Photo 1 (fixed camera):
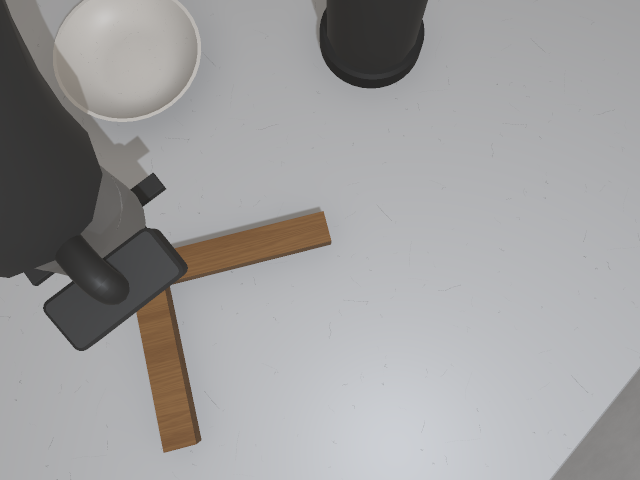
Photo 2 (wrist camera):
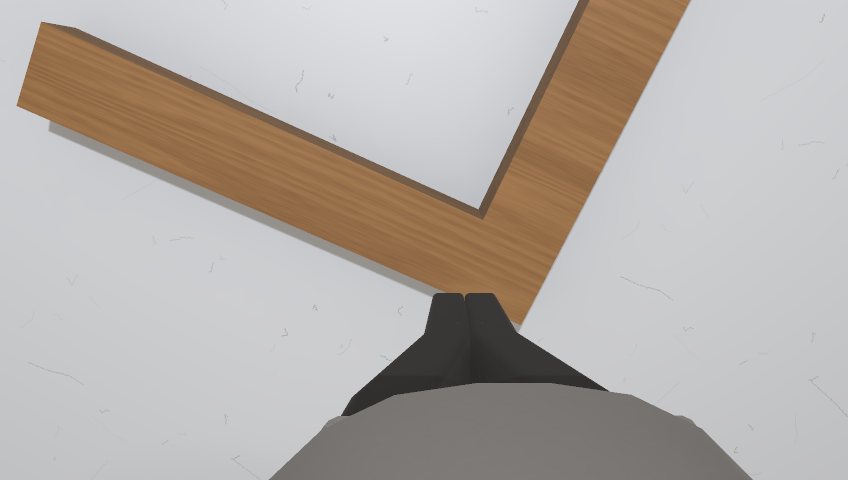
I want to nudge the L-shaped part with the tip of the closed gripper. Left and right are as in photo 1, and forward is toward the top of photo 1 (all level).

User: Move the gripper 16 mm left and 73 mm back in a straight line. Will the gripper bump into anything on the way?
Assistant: No.
